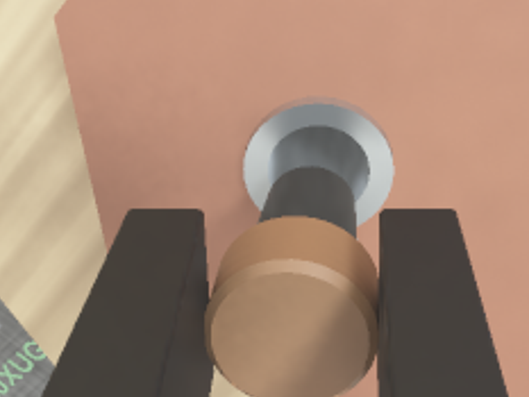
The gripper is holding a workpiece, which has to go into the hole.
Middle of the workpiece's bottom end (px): x=311, y=206
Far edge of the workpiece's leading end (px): x=309, y=244
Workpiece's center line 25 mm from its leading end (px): x=294, y=314
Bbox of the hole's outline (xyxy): [267, 125, 369, 215]
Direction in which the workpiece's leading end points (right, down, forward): [0.04, -0.37, 0.93]
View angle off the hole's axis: 28.8°
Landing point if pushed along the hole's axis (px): x=313, y=173
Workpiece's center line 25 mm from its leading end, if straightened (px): x=304, y=320
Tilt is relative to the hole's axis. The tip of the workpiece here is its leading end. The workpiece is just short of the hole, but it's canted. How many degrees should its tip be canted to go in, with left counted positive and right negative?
+2.7°
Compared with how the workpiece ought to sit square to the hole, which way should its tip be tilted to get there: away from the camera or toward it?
Toward it
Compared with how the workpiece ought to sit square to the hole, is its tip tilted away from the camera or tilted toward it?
Away from the camera
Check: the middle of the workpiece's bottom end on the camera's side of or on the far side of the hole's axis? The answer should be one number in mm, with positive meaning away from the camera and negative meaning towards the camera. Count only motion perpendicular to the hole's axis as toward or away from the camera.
0
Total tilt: 3.3°
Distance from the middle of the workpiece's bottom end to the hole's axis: 1 mm
